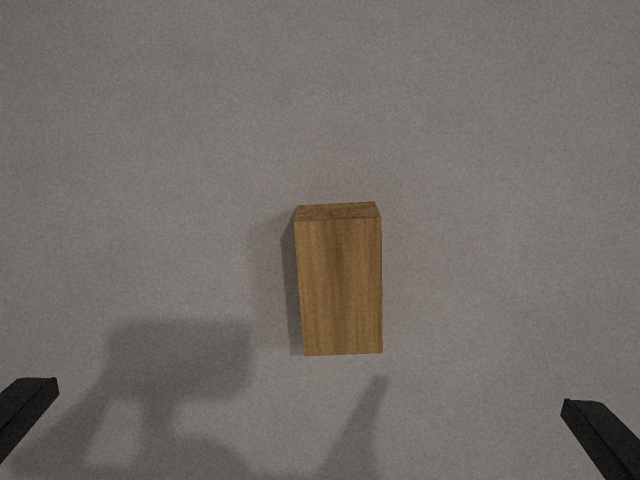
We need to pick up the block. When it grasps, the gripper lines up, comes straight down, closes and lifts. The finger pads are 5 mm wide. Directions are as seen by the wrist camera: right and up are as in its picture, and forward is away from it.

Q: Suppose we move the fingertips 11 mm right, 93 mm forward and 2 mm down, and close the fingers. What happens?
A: It's held firmly, and lifts cleanly.
